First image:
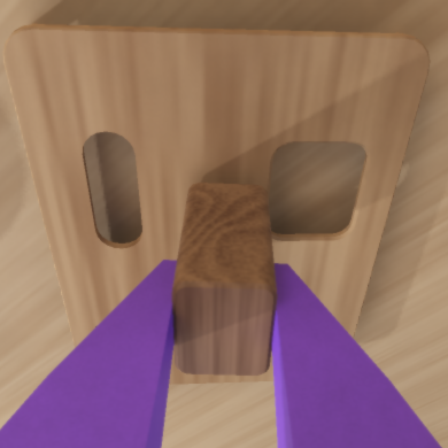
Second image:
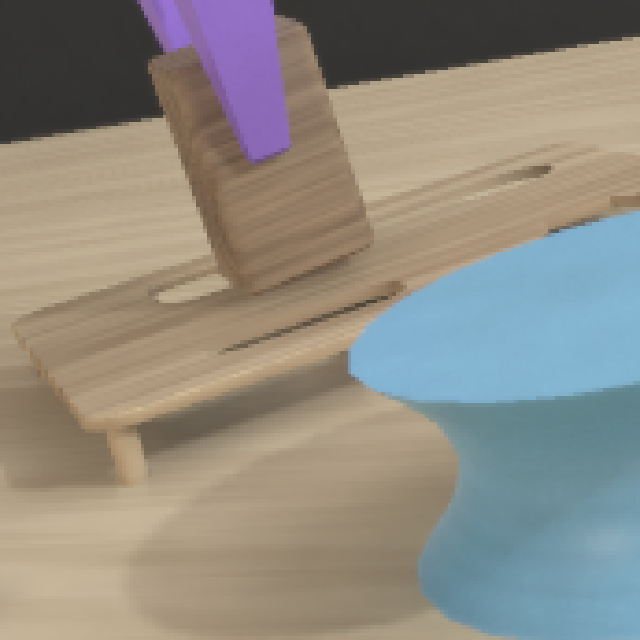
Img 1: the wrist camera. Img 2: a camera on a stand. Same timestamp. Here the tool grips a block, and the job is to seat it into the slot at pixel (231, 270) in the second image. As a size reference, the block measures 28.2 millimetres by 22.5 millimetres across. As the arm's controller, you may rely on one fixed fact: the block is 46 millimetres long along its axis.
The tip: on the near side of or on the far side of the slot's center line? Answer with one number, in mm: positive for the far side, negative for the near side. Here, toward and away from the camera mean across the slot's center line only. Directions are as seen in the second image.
-24
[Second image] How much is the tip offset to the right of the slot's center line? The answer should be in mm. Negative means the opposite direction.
+14
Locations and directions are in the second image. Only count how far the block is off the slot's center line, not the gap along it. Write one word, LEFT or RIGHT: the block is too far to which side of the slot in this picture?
RIGHT
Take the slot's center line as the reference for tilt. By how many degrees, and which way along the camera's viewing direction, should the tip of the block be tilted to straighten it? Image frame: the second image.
5° toward the camera
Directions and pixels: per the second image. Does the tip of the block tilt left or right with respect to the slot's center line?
Right
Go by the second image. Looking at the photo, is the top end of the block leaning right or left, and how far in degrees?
Left, 4°
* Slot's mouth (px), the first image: (315, 194)
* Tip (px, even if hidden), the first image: (226, 225)
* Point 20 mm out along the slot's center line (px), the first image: (328, 236)
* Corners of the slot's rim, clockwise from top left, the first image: (274, 143), (371, 144), (349, 238), (265, 239)
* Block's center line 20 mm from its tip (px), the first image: (225, 265)
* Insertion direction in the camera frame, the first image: [-0.07, -0.67, 0.74]
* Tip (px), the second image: (298, 260)
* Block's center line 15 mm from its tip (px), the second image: (275, 191)
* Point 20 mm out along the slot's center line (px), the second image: (206, 179)
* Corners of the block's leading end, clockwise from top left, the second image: (223, 274), (342, 225), (375, 245), (250, 298)
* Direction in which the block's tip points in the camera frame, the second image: [0.28, 0.93, 0.24]
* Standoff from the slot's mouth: 3 mm
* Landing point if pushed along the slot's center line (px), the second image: (302, 276)
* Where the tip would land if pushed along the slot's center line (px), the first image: (226, 218)
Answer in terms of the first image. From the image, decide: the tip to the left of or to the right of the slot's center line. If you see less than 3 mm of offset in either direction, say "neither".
Left
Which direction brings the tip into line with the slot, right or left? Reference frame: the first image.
Right
